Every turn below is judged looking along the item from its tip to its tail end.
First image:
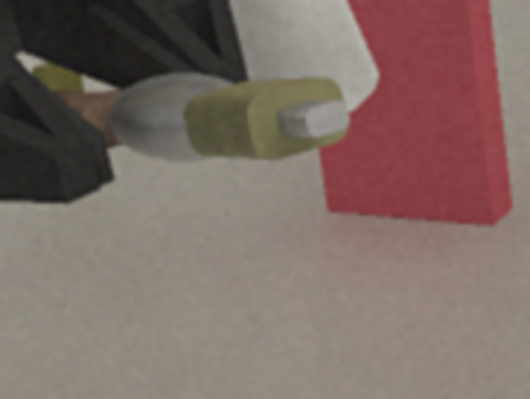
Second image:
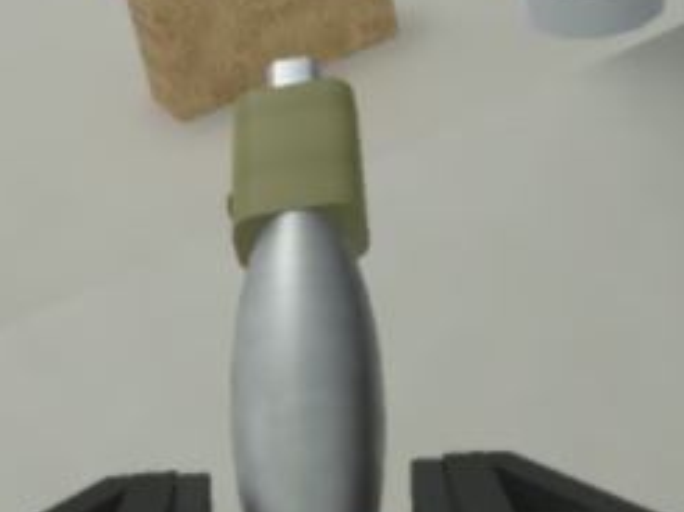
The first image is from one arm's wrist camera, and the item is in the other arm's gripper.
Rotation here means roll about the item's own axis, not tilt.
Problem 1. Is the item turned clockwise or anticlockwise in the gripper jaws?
clockwise
